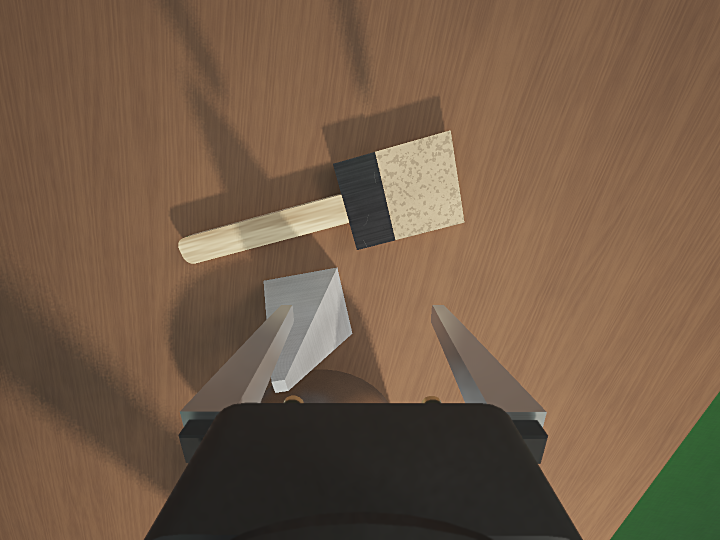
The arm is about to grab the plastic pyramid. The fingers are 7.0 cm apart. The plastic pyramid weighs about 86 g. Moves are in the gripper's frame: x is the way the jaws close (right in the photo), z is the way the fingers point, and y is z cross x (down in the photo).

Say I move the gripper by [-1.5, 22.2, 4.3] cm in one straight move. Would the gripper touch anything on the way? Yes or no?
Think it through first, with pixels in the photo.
Path of the gripper's tip: [362, 312] to [345, 514]
Height above the table: 6.6 cm to 2.3 cm
After 1.6 cm, a finger hits the plastic pyramid at [294, 345].
Answer: Yes

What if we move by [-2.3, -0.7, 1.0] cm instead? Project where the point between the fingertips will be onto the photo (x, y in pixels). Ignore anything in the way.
[318, 293]

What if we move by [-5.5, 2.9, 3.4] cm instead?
[277, 328]
